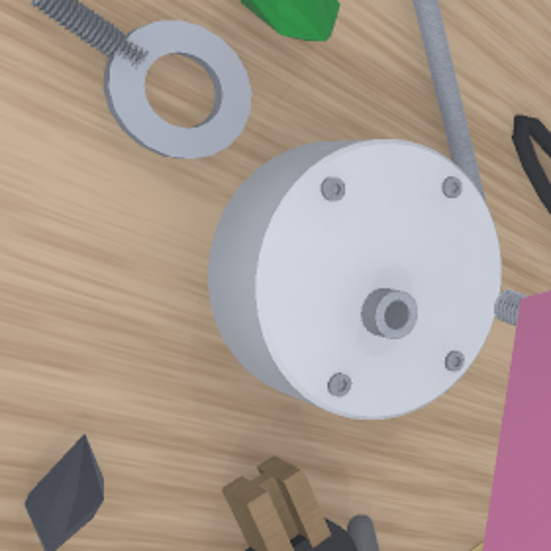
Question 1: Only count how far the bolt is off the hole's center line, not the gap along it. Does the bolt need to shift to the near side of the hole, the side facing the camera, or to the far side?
far
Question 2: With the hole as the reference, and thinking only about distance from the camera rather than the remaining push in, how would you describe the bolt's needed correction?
Further from the camera
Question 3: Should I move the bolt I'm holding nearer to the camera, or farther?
I should move it farther.
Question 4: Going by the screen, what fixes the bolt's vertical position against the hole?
Bring it lower
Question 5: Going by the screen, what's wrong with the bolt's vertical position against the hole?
It's high
